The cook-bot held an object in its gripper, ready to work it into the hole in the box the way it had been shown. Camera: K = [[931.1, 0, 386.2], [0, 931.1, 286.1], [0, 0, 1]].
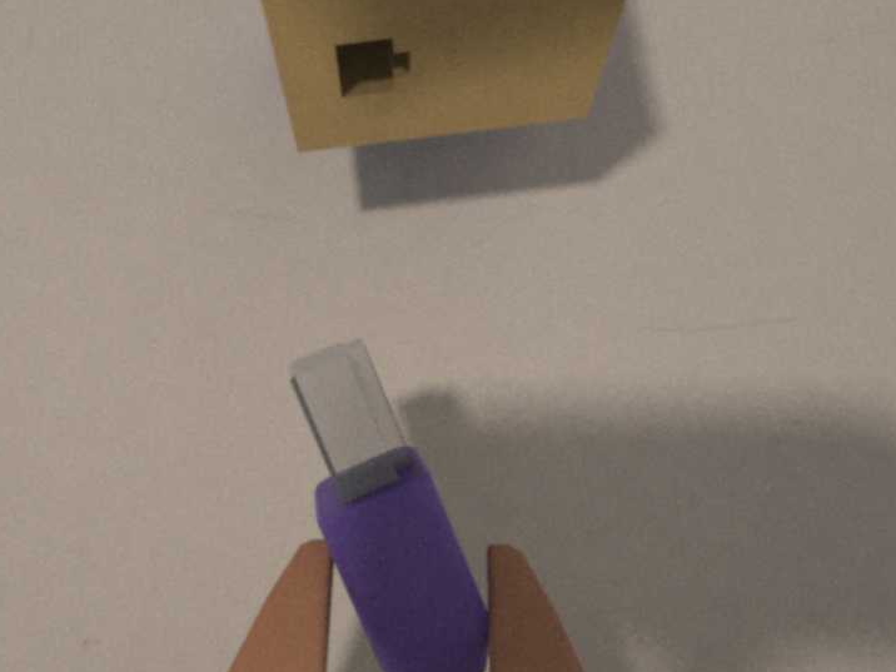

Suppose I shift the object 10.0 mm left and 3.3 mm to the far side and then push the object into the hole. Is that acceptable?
No. That move goes the wrong way. Swing the object's tail end 16° left and 26° to the near side, pivoting on its leading end. Shift the object 10.0 mm right and 3.3 mm to the far side. Then guide it straight in.
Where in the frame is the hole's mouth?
(366, 69)
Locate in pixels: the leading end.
(316, 358)
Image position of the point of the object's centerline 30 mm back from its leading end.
(416, 595)
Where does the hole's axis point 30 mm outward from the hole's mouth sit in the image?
(394, 283)
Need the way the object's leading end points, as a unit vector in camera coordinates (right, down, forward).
[-0.38, -0.92, -0.10]
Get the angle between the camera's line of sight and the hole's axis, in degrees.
57°
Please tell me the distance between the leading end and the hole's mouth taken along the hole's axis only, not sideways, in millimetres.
39.2 mm
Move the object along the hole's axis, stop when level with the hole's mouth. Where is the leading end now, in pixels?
(286, 63)
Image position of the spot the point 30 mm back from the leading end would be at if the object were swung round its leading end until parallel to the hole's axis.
(344, 643)
